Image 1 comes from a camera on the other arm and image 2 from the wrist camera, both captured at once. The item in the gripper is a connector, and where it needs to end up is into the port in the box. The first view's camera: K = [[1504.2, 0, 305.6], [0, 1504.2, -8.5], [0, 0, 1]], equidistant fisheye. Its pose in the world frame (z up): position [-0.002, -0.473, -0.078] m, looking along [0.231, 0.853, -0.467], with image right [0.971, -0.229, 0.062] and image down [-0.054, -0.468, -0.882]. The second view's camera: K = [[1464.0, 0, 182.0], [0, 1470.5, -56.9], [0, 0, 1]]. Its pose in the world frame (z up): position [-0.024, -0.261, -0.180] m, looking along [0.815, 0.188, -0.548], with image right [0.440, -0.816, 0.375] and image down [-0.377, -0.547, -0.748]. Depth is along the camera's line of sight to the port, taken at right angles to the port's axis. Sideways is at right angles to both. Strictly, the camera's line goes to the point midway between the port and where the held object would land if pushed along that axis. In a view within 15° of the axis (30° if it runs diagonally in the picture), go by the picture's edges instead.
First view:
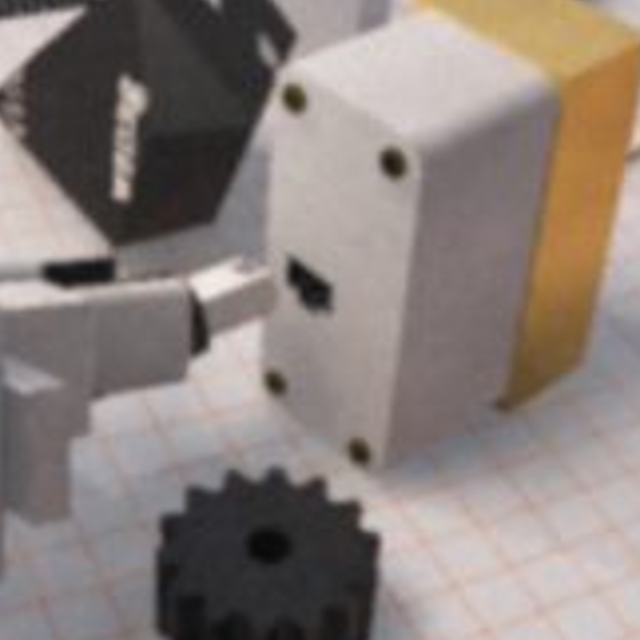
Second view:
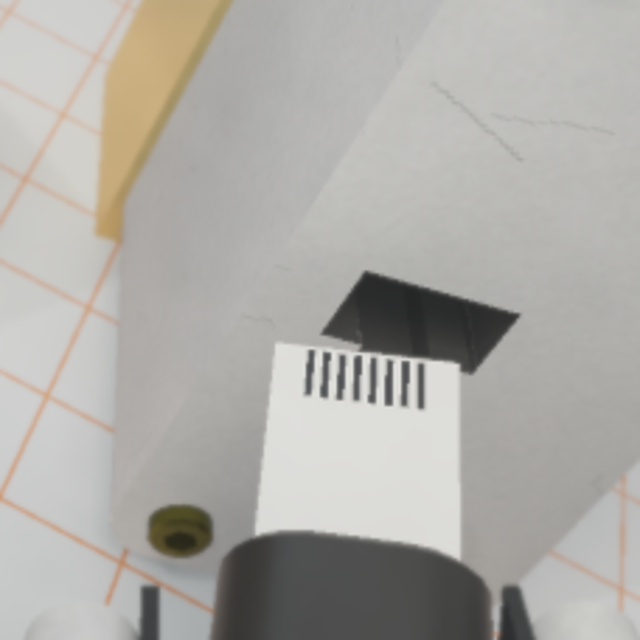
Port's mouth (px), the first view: (309, 284)
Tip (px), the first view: (259, 280)
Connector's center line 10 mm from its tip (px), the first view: (212, 301)
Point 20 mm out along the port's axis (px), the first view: (222, 328)
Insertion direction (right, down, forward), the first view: [0.75, -0.27, 0.61]
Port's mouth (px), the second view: (420, 324)
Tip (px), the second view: (362, 382)
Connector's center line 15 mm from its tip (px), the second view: (351, 601)
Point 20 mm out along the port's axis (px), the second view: (464, 595)
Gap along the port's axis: 6.9 mm
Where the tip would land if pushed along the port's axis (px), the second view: (352, 298)
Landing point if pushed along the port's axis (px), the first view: (289, 266)

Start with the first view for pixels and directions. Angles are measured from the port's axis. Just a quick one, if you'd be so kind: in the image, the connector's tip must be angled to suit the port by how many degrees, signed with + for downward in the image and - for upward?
-3°

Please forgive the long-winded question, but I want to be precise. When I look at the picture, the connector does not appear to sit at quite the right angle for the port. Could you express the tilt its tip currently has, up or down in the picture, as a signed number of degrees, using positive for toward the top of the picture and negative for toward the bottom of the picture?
-3°

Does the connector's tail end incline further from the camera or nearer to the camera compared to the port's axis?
Further

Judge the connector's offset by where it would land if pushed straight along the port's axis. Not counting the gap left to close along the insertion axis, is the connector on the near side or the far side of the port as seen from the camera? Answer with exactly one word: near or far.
far

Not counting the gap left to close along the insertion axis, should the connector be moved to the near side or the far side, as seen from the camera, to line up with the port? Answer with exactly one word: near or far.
near

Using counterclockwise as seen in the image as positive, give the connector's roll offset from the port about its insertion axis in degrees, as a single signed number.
22
